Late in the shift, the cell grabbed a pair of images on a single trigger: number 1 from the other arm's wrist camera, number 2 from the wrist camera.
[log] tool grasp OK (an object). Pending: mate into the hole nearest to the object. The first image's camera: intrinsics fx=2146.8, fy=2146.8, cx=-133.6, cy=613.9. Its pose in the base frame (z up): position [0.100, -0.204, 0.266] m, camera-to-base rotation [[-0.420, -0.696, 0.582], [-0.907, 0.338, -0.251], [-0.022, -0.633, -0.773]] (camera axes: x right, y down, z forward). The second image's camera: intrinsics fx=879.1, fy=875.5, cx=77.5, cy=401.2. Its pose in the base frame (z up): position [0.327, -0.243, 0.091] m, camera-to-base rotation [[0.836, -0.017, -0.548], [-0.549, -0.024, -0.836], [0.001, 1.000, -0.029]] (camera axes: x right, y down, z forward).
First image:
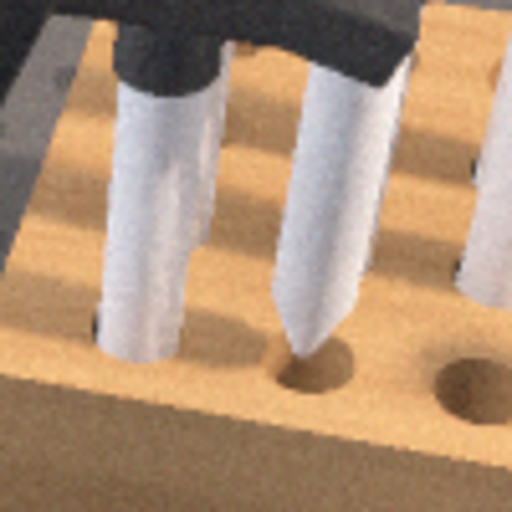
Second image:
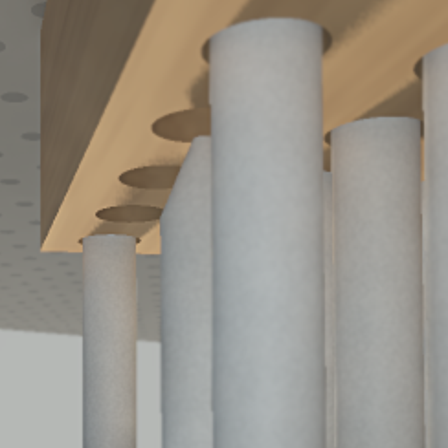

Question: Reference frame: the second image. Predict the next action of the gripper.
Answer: Move the object 1 mm away from the camera. Then slide it straight in.

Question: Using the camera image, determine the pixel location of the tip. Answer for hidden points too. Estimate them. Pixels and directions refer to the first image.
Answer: [302, 348]

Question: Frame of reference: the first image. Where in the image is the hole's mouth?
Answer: [308, 360]

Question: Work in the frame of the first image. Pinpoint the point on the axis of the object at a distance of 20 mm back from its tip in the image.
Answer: [323, 240]

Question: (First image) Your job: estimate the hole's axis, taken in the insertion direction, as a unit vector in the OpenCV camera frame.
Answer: [0.02, 0.63, 0.77]

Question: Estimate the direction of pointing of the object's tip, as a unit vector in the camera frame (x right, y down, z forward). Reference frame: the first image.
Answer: [0.01, 0.63, 0.77]

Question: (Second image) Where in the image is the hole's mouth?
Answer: [202, 126]

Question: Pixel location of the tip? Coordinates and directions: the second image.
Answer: [203, 139]

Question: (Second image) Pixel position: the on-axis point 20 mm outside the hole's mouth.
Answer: [203, 274]

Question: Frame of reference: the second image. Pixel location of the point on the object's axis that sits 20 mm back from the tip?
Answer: [204, 289]

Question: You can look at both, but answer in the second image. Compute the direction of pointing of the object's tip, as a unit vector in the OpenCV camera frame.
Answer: [0.00, -1.00, 0.02]

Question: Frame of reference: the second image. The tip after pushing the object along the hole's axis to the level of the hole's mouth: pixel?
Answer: [203, 123]

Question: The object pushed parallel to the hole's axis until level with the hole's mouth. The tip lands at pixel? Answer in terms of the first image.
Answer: [300, 359]
